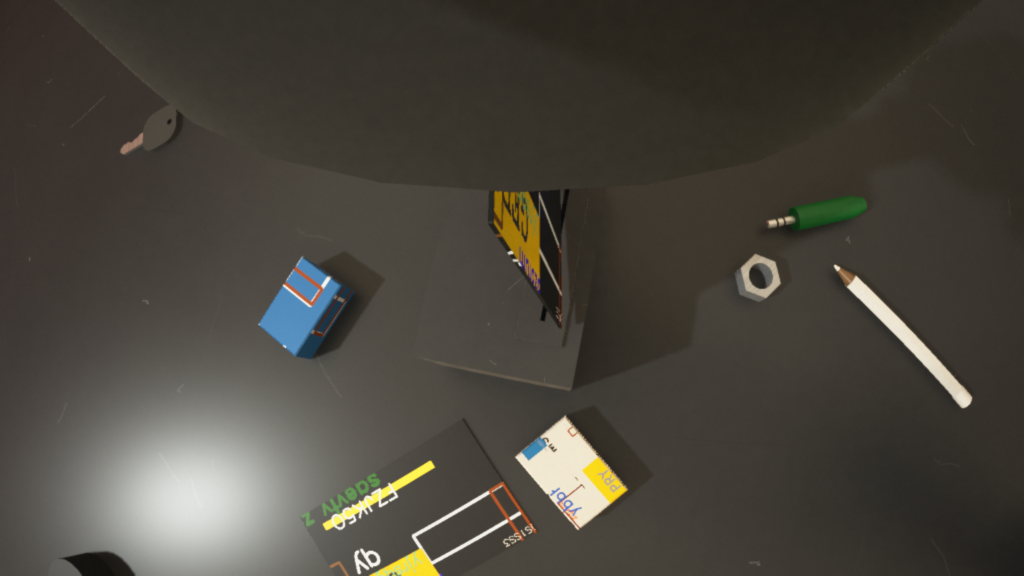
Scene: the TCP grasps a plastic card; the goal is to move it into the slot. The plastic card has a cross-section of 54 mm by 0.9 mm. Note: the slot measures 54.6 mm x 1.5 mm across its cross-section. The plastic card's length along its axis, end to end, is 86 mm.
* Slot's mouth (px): (558,237)
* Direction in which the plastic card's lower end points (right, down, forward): [0.21, 0.25, 0.95]
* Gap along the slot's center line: 2.2 mm
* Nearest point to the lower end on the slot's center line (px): (558,235)
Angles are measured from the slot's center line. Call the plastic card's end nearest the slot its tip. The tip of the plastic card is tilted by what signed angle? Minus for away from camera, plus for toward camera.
+2.5°
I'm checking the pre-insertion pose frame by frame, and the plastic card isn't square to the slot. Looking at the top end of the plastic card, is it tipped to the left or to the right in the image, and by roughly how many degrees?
To the left, about 6.5°
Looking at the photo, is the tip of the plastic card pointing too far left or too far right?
It's pointing too far right.
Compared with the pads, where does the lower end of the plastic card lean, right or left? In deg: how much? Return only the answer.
Right, 11.9°
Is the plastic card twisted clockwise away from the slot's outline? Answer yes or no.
No
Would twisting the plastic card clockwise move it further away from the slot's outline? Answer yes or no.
No
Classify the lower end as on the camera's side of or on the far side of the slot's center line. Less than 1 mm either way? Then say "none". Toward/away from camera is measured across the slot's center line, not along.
Camera's side
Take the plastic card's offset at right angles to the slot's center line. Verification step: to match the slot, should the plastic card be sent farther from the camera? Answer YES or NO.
YES
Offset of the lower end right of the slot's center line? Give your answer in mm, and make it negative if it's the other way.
0.4
